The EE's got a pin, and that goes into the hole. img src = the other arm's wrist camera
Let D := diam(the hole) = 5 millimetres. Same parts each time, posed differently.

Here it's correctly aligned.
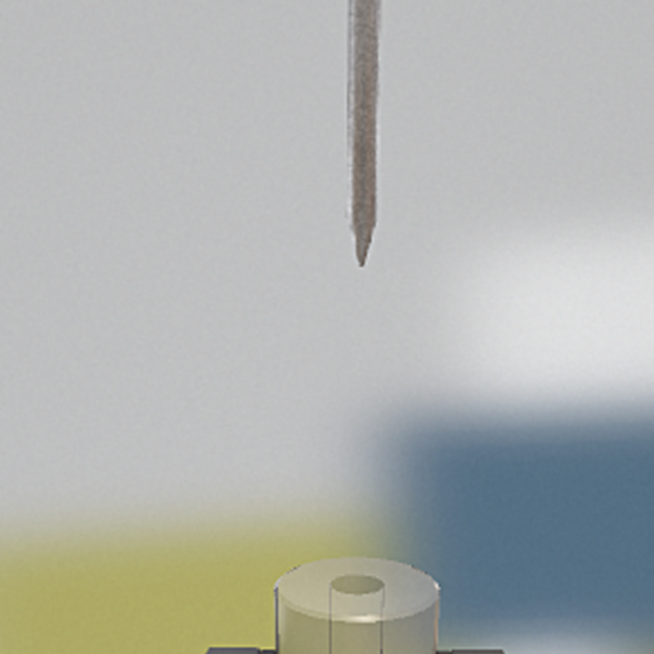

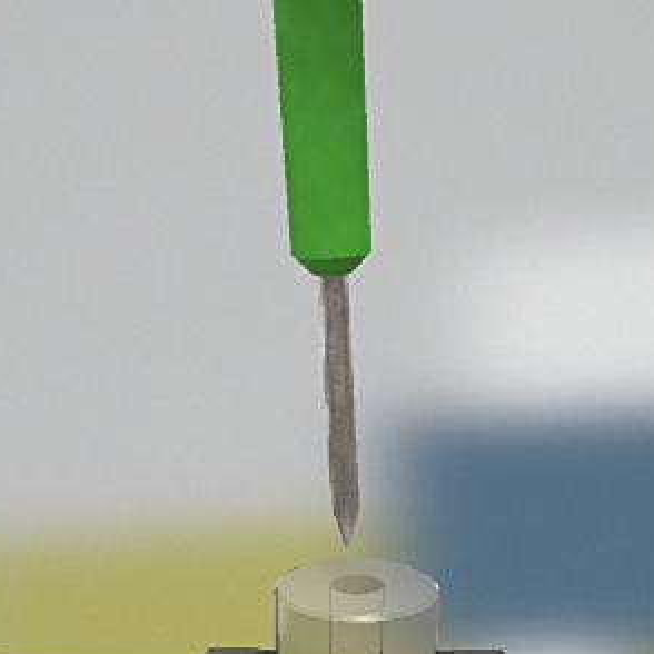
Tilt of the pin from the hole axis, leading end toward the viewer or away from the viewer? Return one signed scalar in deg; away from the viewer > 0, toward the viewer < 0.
4

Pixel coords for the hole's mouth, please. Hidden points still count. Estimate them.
[357, 584]

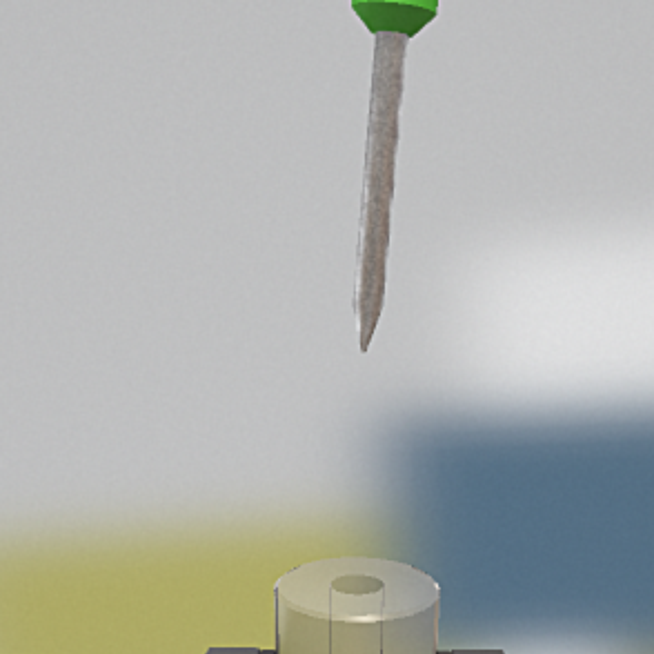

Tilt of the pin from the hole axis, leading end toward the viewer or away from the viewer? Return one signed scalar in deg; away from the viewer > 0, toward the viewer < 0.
-2

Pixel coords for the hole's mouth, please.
[357, 584]

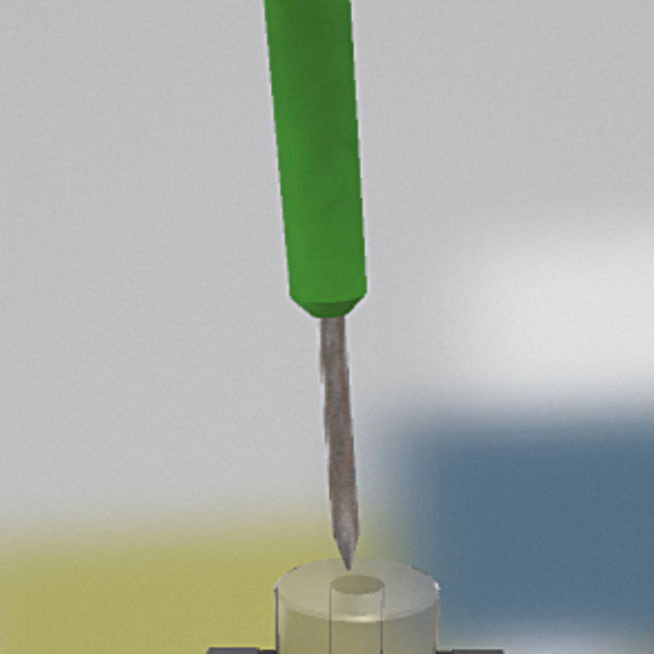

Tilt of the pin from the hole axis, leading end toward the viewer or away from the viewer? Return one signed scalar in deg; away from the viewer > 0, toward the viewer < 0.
5

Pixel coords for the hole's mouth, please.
[357, 584]

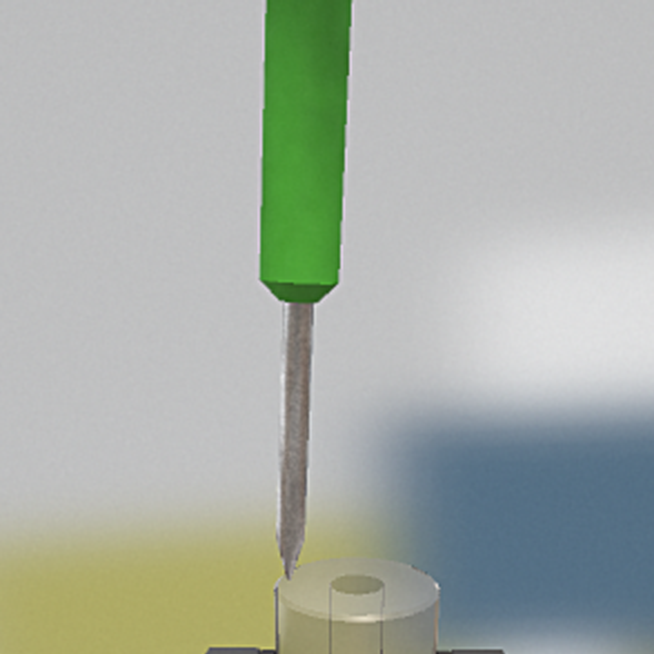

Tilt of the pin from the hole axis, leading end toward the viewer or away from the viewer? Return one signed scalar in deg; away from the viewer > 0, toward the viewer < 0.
-2

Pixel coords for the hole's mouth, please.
[357, 584]
